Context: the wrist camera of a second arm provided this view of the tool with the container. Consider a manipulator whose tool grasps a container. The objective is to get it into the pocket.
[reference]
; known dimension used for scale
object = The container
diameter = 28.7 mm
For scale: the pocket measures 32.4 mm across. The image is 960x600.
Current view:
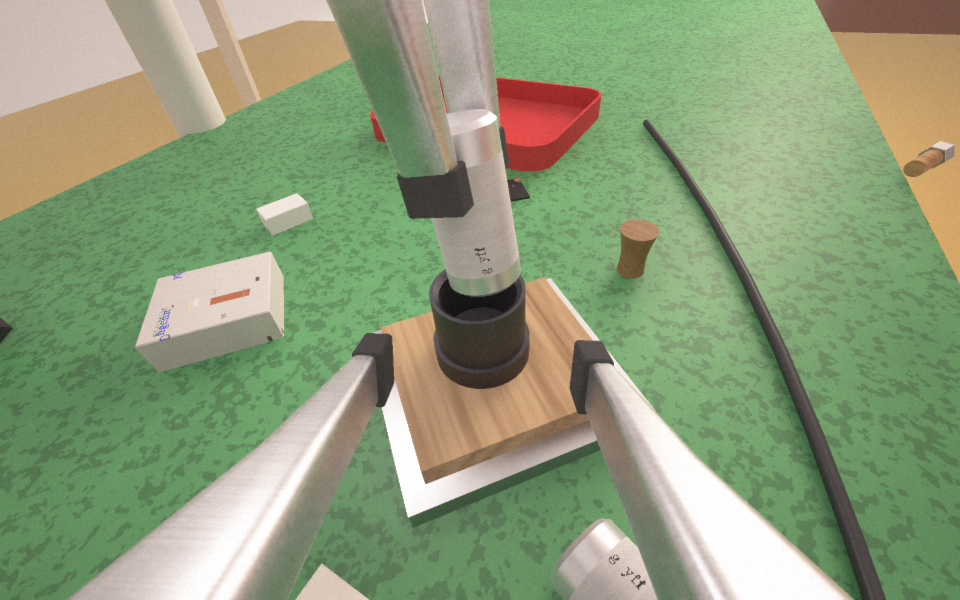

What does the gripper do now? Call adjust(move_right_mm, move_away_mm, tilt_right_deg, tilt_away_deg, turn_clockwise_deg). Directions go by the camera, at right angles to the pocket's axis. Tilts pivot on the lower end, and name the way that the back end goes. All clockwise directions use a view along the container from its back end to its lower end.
adjust(-3.8, 0.4, 7, -10, 0)
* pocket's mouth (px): (477, 288)
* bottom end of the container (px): (485, 279)
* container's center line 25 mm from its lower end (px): (473, 221)
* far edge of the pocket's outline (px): (475, 264)
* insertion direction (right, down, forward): [0.06, 0.72, 0.69]
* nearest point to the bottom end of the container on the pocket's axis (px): (476, 279)
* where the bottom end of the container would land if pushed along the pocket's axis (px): (486, 288)
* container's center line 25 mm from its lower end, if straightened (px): (482, 225)
